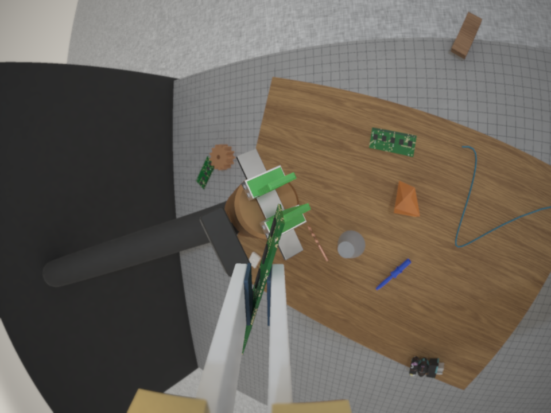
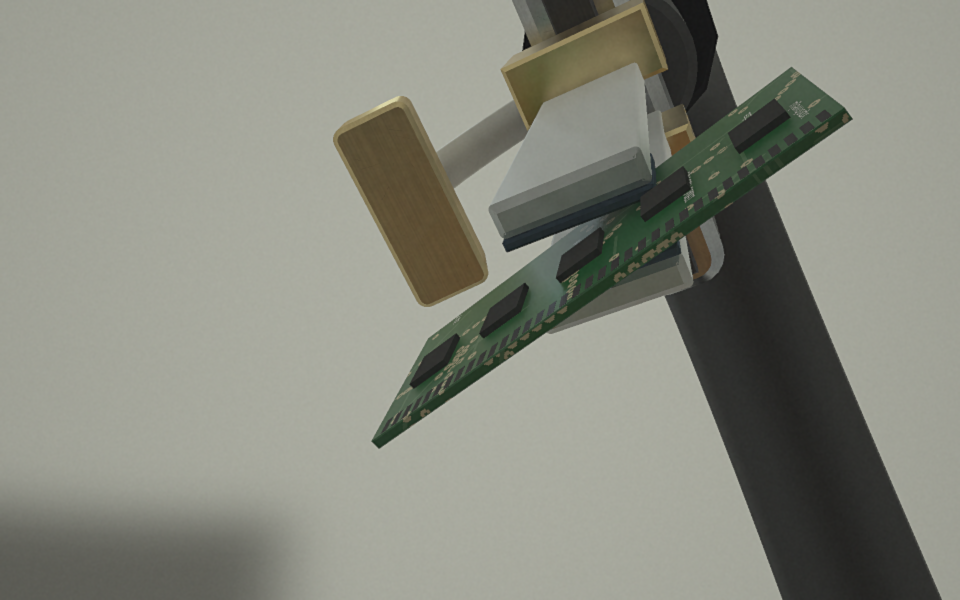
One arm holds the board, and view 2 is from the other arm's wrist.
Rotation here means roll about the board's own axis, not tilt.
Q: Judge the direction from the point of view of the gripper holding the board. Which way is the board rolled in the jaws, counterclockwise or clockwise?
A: clockwise

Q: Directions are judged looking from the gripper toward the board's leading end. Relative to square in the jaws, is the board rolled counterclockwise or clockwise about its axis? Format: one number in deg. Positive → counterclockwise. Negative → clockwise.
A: -16.1
